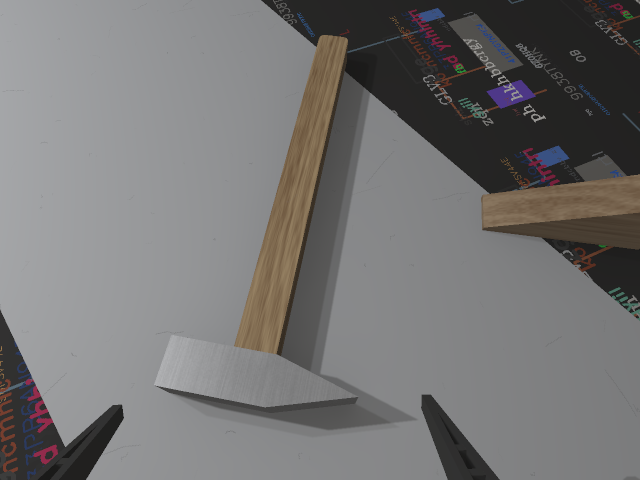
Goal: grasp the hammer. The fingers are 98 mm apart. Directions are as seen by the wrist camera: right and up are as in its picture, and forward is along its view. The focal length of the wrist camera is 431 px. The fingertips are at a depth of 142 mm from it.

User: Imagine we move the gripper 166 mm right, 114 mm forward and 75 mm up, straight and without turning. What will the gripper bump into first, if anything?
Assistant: The wooden wedge

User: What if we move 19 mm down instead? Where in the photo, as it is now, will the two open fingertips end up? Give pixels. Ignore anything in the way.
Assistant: (123, 469) and (421, 459)

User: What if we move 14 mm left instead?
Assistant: (81, 411) and (379, 401)

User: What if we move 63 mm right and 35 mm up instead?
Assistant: (315, 305) and (612, 296)
